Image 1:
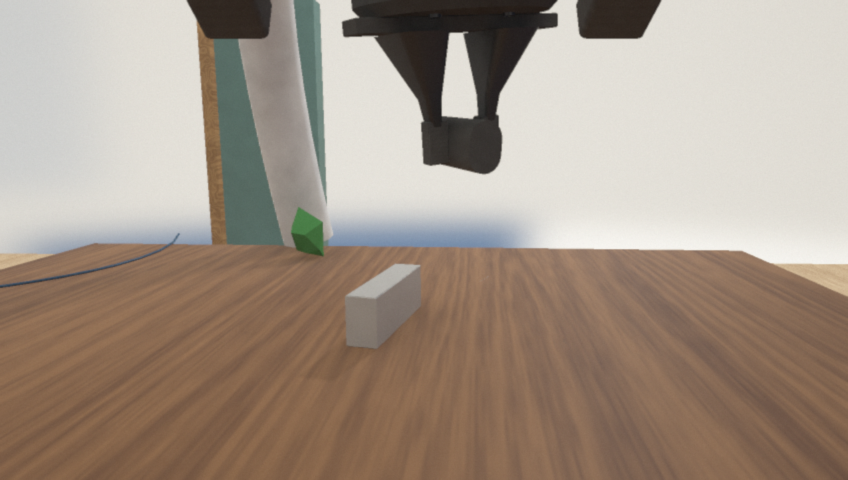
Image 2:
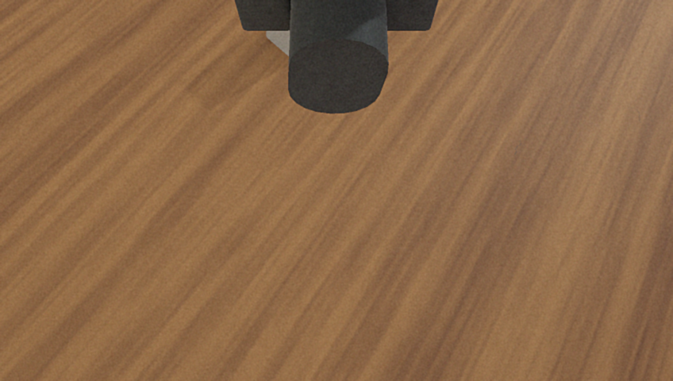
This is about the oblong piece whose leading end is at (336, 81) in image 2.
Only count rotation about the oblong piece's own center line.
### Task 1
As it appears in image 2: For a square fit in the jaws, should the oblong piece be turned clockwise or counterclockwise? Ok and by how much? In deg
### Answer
Counterclockwise, 6°
